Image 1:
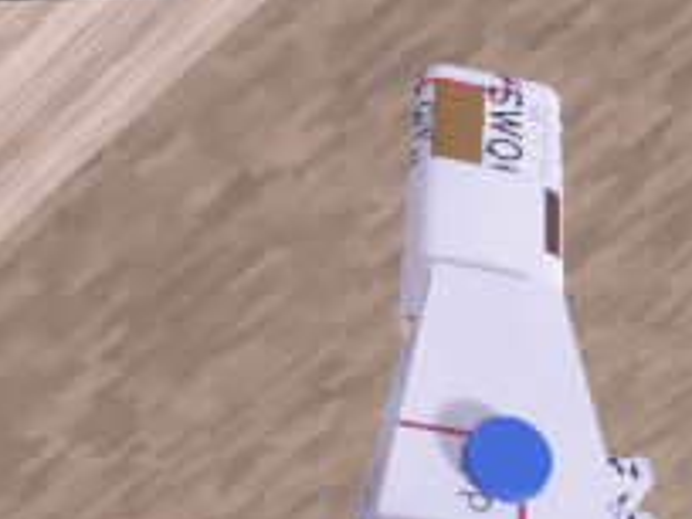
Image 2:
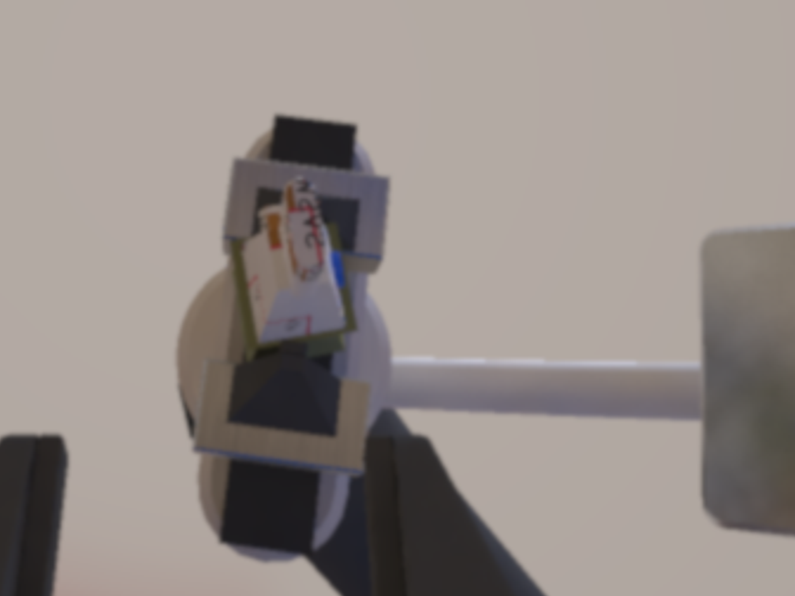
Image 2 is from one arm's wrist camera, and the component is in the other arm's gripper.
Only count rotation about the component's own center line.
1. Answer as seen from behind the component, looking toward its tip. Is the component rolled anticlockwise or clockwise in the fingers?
Clockwise
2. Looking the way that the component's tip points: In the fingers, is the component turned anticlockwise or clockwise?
Clockwise
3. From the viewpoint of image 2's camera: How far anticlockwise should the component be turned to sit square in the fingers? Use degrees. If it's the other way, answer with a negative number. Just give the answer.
-17
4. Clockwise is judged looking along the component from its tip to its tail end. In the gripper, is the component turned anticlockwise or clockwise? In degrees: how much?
Anticlockwise, 17°
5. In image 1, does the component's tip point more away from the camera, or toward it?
Away
